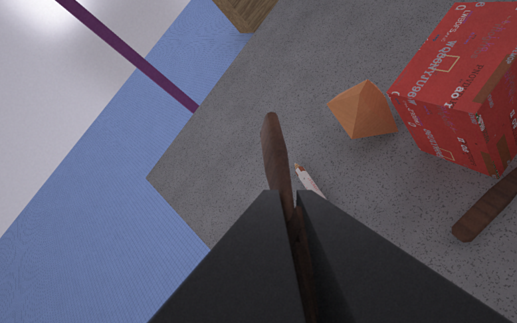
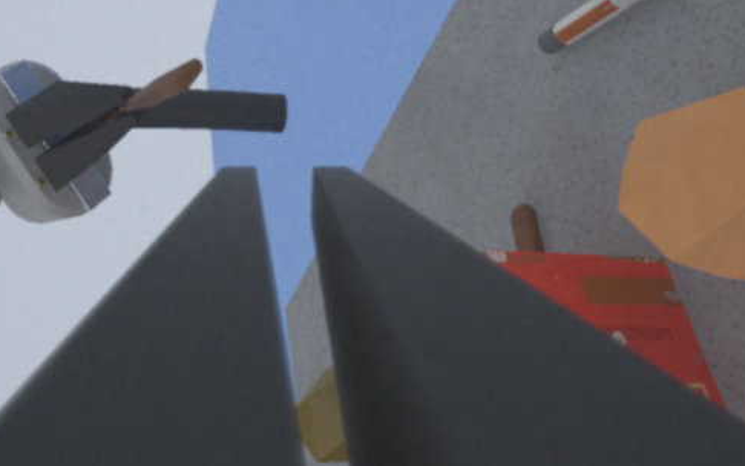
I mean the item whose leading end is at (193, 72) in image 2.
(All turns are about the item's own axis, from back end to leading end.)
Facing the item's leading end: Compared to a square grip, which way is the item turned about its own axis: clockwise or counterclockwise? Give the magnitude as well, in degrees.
counterclockwise, 16.1°
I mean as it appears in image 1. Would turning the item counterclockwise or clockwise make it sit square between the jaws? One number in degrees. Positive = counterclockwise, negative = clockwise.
+16.1
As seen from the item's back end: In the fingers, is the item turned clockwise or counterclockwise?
clockwise
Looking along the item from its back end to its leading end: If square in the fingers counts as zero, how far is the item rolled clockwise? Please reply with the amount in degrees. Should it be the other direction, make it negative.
+16.1
